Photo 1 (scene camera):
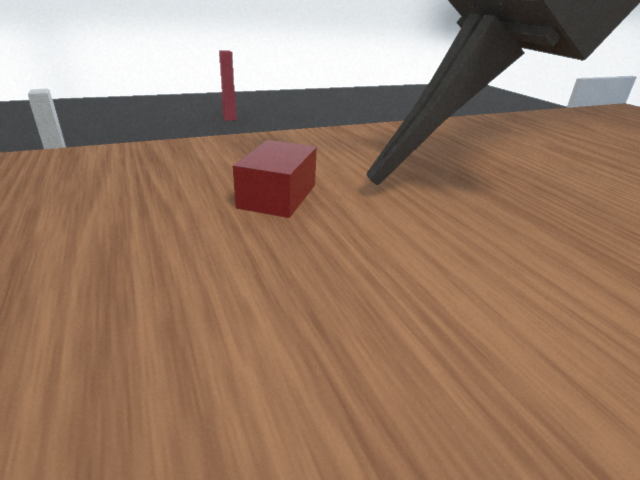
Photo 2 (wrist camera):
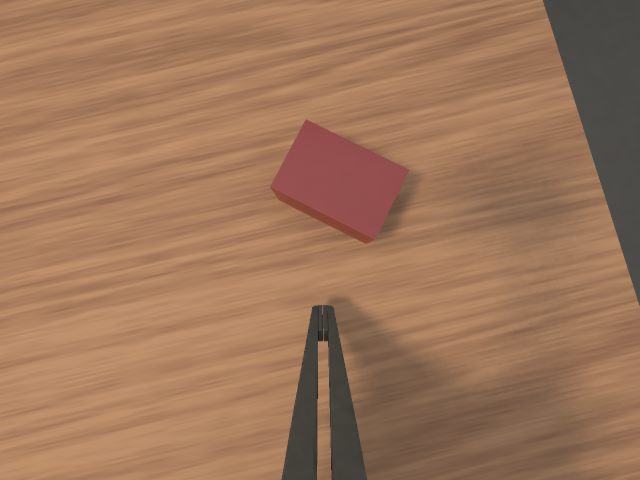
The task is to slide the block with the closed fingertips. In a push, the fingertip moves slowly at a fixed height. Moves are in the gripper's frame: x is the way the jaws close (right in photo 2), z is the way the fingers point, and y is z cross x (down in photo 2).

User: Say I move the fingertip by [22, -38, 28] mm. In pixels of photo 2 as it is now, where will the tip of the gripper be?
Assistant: [361, 220]

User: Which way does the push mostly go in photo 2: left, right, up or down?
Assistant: up

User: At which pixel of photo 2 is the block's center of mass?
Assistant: [338, 186]

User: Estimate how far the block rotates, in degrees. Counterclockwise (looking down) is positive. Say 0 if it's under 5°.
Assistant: 17

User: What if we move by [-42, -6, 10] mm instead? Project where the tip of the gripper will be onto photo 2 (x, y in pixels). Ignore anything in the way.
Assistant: [246, 290]

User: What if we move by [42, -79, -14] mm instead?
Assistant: [443, 174]
